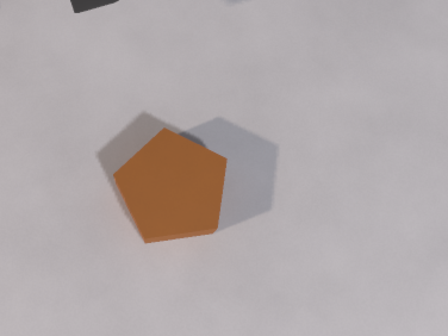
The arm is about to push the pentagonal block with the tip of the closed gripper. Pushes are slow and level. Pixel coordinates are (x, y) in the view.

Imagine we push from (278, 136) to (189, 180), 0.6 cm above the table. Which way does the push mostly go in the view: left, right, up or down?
left

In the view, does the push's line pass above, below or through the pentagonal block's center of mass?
Through it

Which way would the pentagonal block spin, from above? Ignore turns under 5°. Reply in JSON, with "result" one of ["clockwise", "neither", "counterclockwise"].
{"result": "neither"}
